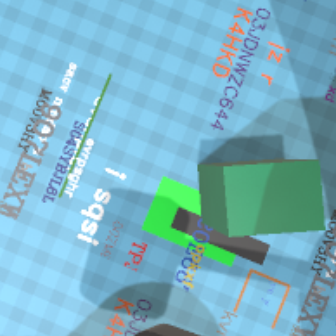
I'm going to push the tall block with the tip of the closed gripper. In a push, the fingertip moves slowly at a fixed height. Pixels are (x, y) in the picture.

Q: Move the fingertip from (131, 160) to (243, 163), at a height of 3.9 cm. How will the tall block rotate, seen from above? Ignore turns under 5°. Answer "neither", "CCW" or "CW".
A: CW
